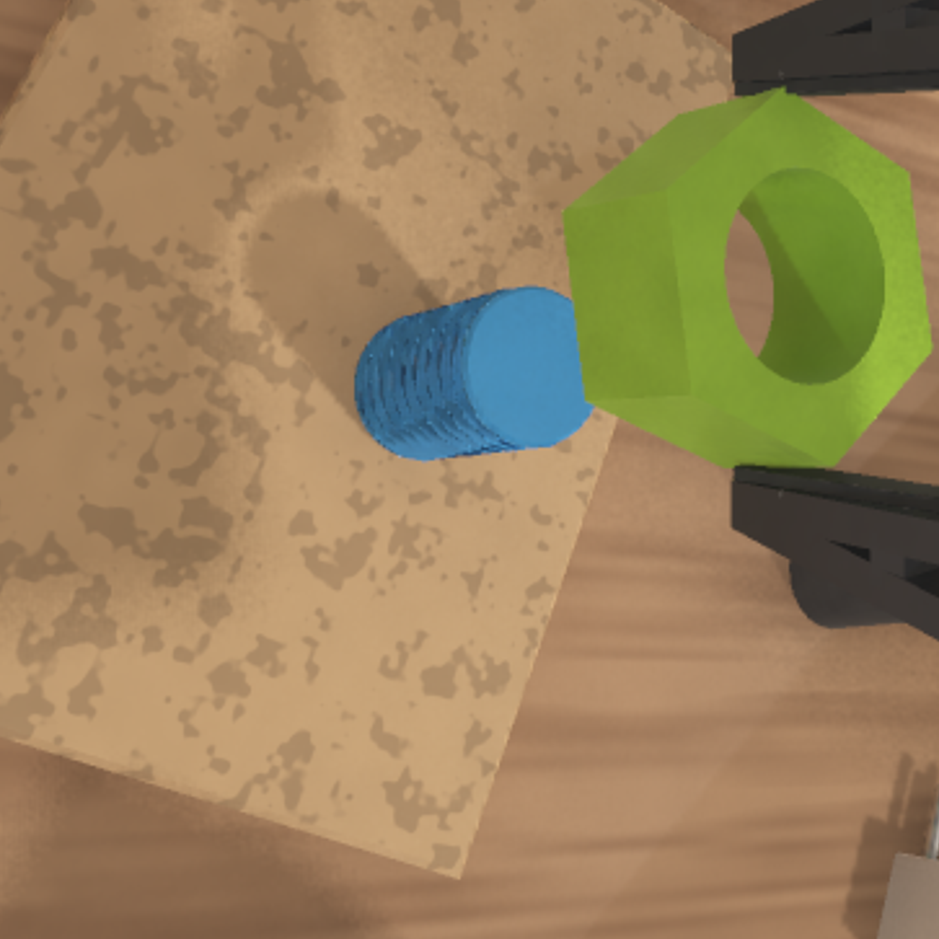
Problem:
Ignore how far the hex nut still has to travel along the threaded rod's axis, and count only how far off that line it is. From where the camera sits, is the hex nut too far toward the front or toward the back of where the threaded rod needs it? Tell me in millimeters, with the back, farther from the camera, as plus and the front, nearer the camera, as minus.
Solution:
+1 mm
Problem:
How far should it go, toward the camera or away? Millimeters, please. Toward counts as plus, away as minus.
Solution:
+1 mm
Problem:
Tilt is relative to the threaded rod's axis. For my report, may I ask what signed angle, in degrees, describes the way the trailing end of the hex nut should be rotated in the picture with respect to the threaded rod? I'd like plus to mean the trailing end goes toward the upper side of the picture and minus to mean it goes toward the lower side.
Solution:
+3°
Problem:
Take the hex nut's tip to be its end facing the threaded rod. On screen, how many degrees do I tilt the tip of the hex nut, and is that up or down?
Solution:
3°, down
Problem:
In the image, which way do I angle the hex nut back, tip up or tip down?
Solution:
Tip down
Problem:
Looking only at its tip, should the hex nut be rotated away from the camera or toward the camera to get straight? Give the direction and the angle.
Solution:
Away from the camera, 2°
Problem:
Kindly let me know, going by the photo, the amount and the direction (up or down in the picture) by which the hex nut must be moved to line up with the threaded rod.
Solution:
Down, 4 mm
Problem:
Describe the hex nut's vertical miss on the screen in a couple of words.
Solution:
Too far up
